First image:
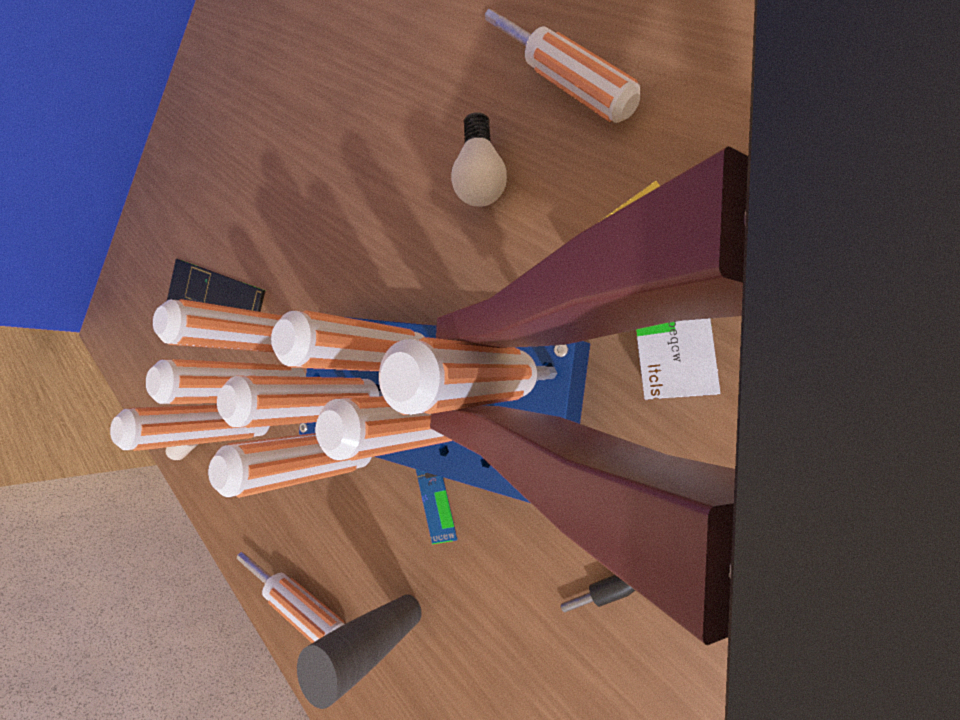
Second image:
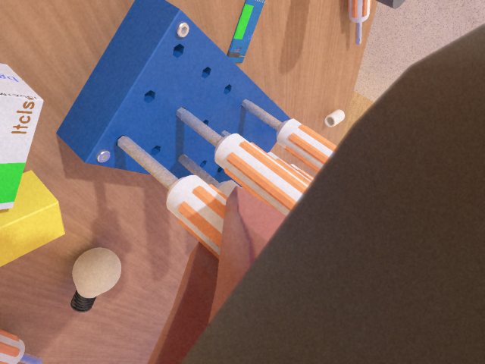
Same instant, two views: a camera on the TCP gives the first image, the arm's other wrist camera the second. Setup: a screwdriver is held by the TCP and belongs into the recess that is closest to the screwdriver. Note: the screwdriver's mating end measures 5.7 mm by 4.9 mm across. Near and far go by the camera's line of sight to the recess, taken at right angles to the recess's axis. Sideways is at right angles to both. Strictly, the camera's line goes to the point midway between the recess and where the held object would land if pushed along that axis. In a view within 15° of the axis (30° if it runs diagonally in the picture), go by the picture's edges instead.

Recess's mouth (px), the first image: (547, 368)
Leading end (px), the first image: (551, 372)
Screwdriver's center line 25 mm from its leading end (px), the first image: (530, 373)
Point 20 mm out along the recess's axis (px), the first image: (529, 367)
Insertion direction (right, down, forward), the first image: [0.48, 0.05, 0.87]
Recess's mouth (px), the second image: (121, 140)
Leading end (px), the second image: (122, 140)
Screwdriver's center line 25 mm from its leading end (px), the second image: (158, 171)
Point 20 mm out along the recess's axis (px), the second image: (149, 166)
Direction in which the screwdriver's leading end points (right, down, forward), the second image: [-0.74, -0.54, 0.40]
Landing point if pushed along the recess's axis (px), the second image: (118, 136)
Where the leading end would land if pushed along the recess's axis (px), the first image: (553, 372)

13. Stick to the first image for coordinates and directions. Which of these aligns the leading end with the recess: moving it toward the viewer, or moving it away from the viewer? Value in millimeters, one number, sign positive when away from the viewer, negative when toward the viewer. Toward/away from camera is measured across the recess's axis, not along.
3.2

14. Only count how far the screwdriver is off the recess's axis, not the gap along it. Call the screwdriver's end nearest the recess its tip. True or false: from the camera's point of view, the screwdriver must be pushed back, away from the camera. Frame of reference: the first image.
True

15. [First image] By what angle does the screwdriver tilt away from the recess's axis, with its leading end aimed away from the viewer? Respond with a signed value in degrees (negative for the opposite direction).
1.4
